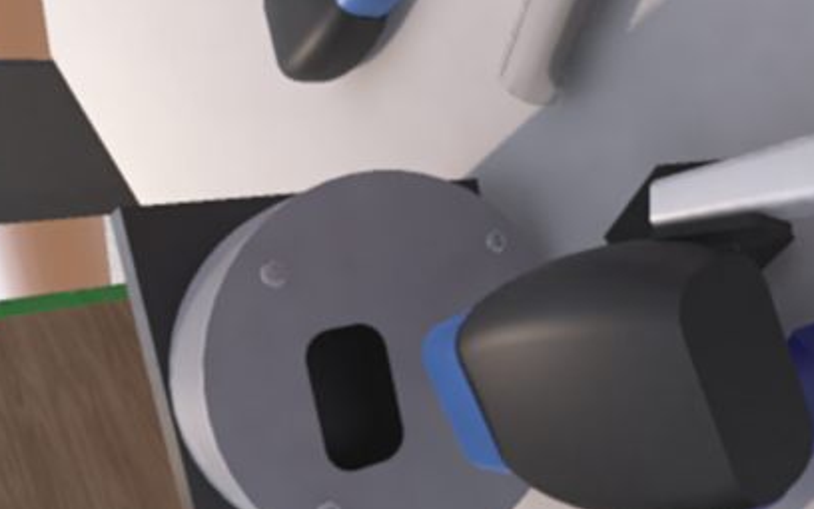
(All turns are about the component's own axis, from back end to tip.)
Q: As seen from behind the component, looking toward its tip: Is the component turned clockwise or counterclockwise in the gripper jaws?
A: Counterclockwise
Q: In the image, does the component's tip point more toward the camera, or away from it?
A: Away
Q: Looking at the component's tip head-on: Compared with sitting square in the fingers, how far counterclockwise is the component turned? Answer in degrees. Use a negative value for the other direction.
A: -26.3
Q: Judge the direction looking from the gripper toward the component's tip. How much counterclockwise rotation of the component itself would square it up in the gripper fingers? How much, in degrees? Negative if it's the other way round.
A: -26.3
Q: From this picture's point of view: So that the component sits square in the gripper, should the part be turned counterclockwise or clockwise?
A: Clockwise
